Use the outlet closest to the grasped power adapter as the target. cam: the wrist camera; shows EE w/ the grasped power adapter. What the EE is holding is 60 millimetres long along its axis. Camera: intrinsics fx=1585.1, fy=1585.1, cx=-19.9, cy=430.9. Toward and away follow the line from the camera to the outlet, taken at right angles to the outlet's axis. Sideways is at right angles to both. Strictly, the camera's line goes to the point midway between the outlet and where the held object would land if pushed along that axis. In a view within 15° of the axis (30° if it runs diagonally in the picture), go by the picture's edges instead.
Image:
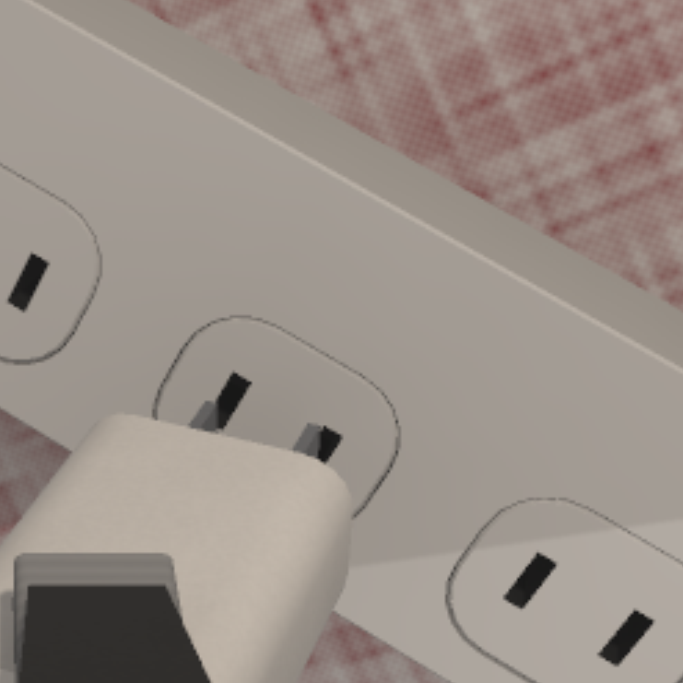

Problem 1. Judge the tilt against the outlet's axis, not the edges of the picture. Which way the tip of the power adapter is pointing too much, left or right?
It points too much to the right.

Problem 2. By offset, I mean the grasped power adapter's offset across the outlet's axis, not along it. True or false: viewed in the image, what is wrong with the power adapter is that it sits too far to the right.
False

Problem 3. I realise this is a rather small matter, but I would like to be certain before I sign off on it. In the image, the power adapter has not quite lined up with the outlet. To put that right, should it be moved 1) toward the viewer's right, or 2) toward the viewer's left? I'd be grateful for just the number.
1

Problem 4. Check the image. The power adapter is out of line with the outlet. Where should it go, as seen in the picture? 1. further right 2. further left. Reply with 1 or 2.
1

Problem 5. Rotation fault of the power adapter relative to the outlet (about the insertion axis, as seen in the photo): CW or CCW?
CCW

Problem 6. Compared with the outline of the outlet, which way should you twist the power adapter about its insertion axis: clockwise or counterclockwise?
Twist it clockwise.

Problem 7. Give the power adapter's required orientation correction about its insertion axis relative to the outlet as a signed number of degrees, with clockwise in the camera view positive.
23°

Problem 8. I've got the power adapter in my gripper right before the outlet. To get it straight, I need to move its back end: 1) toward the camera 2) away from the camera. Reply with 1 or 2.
1

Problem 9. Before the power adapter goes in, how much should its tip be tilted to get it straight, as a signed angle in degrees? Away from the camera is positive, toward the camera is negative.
+15°
